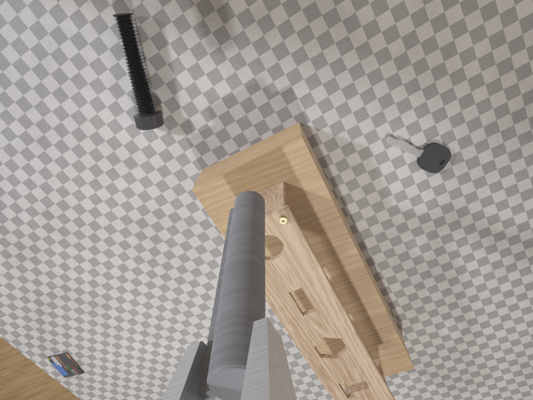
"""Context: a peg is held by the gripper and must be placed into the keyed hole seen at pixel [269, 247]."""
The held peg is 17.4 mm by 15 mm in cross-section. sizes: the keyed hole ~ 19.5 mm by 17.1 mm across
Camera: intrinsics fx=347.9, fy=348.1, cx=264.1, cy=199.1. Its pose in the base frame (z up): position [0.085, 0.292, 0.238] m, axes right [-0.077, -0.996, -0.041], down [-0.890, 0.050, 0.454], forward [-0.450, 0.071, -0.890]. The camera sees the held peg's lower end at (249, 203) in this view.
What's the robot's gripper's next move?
Tilt the peg's rear end 3 degrees left, pivoting on its tip. Move the peg 12.3 mm right and 34.1 mm away from the camera. Then push it straight in.

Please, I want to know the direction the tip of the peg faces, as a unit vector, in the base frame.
[0.03, 0.04, -1.00]

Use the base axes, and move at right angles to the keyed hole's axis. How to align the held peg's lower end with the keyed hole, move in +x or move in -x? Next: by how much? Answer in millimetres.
-x, 35.7 mm

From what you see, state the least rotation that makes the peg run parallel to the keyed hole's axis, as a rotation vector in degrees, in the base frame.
[-2, 2, 0]

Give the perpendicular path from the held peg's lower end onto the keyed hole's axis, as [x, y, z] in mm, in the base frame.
[-35.7, -6.5, 0.0]
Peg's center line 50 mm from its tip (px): (244, 272)
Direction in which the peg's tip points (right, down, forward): [0.00, -0.48, 0.88]
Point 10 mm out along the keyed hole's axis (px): (268, 258)
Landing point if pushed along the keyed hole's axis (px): (251, 191)
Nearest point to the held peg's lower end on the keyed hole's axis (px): (268, 262)
